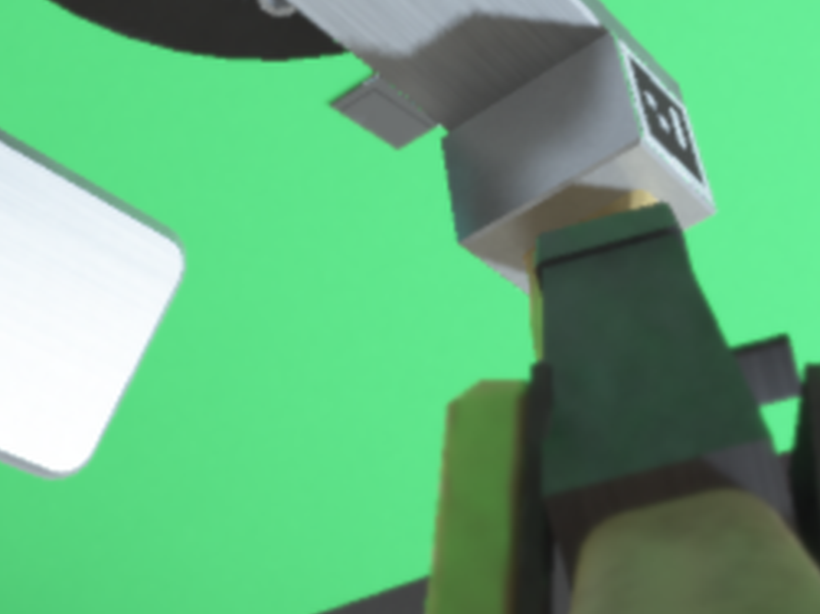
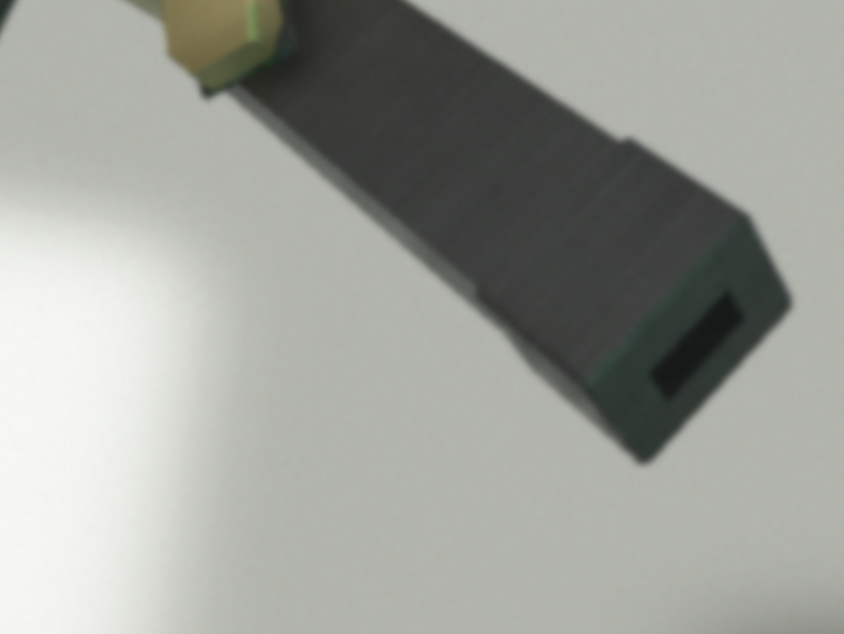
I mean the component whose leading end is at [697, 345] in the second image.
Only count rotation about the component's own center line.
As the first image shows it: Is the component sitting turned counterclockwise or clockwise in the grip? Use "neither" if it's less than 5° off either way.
Counterclockwise

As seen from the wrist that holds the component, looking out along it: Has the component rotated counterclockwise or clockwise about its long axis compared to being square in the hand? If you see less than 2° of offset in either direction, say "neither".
Counterclockwise

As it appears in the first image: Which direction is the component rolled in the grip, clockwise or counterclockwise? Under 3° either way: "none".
Counterclockwise

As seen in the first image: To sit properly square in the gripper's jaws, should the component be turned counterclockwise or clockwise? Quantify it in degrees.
Clockwise, 14.2°
